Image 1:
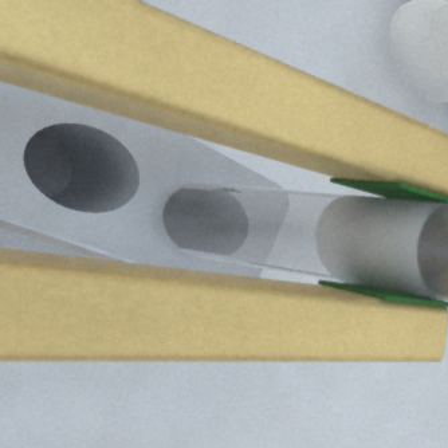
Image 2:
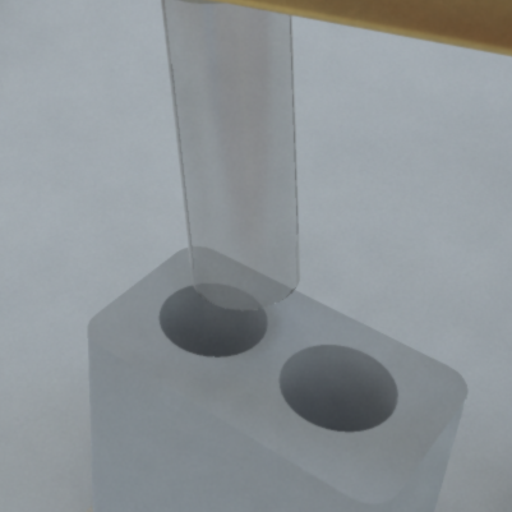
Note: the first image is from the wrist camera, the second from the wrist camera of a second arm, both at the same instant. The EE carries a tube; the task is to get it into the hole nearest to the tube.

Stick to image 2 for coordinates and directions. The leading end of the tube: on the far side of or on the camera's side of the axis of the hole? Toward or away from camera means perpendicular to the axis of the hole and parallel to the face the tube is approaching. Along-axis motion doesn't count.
camera's side
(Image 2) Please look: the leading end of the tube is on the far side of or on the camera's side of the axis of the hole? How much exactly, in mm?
1.8 mm to the camera's side
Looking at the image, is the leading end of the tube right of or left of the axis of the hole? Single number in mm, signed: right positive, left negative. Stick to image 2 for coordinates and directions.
5.5
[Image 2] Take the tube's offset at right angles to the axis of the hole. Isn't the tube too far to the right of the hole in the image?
Yes
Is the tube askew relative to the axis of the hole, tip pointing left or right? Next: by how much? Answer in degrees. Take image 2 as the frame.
7.3° right
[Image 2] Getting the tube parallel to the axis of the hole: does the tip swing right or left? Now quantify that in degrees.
7.3° left
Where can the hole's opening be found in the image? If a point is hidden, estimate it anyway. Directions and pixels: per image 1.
(208, 222)
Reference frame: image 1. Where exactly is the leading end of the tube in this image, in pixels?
(203, 220)
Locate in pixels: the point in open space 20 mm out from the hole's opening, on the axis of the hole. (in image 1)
(242, 228)
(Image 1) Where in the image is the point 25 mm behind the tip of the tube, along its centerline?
(263, 228)
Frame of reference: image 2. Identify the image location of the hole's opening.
(213, 318)
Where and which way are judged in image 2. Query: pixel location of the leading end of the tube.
(246, 278)
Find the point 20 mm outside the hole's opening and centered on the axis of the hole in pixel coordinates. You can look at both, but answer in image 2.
(219, 235)
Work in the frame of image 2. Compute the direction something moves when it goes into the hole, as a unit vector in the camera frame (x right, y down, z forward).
[-0.02, 0.84, 0.55]
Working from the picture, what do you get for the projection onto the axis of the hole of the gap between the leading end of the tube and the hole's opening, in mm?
12.0
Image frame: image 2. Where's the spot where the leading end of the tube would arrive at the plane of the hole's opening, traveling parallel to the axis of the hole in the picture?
(241, 327)
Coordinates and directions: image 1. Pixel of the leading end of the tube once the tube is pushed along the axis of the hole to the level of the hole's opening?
(183, 217)
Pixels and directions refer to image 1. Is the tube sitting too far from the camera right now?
No
